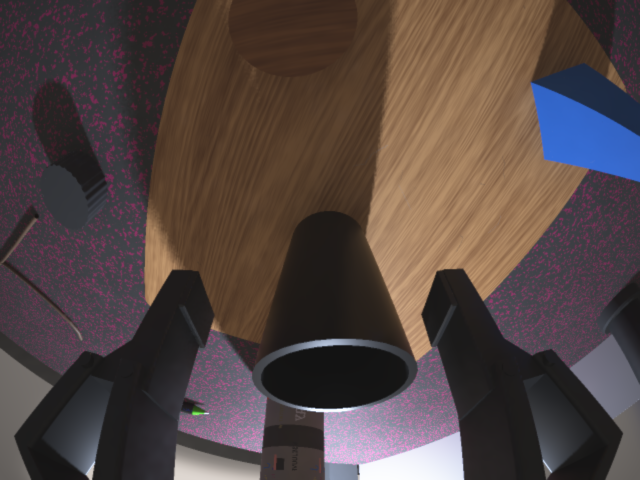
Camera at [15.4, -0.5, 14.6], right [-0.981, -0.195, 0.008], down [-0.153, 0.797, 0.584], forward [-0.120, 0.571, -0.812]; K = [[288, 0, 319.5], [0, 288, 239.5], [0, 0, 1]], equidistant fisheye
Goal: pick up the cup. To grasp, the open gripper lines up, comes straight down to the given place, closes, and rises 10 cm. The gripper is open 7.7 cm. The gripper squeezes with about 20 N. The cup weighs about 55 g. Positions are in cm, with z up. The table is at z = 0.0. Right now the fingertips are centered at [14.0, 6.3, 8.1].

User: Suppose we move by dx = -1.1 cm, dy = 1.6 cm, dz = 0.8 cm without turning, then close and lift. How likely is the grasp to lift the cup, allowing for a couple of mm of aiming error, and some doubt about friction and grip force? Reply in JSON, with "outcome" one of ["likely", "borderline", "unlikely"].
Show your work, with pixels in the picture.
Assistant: Open fingertips: [233, 342] and [439, 338]
Their height above the table: 8.9 cm
Way in: clear.
The fingers overlap it by 0.6 cm from their tips.
Width at the pads: 6.2 cm
Once gripped, the pads press on it about 20° from head-on.
Weight: about 55 g
Center of mass: [331, 296], 2.2 cm horizontally from the middle of where it's gripped
The pads can hold that.
Answer: {"outcome": "likely"}

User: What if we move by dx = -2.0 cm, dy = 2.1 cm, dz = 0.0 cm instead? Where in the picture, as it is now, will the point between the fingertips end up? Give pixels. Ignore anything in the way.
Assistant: [358, 337]

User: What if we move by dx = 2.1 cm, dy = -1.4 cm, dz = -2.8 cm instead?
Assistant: [269, 208]

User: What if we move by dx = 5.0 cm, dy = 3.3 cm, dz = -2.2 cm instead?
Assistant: [199, 293]

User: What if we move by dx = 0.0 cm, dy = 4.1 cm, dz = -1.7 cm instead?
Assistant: [301, 327]
